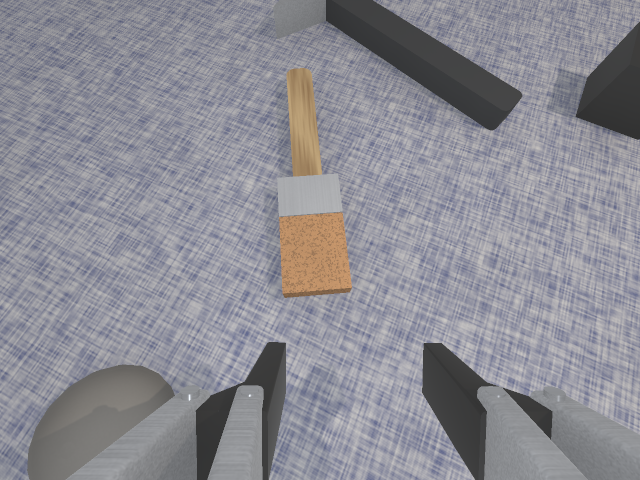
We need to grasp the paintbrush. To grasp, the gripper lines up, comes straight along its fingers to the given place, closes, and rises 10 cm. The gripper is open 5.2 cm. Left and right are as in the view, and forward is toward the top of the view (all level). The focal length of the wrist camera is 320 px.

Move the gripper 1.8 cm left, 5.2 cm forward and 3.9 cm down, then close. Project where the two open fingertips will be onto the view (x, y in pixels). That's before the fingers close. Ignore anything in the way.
(264, 266) and (358, 266)

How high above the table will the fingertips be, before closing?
1.1 cm

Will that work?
Yes
